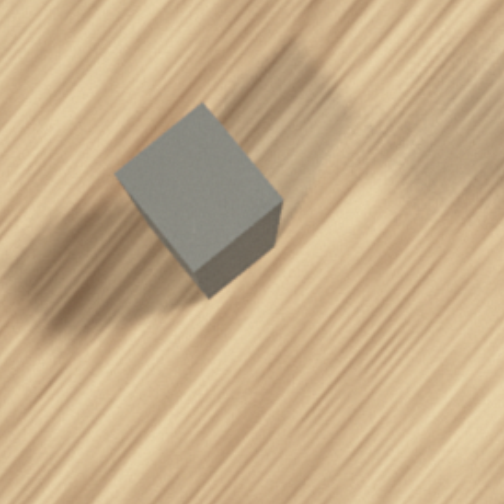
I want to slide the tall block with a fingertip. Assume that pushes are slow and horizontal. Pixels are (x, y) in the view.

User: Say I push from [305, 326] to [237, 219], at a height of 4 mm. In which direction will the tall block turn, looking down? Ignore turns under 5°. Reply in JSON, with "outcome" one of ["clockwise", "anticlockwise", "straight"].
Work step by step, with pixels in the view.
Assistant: In the view, it goes mostly up.
The center of mass is at [206, 215]. Projected to the push's height, it's at [211, 235].
The push's line passes right of the center of mass.
Pushing up, right of the center of mass, turns it counterclockwise.
Answer: {"outcome": "anticlockwise"}
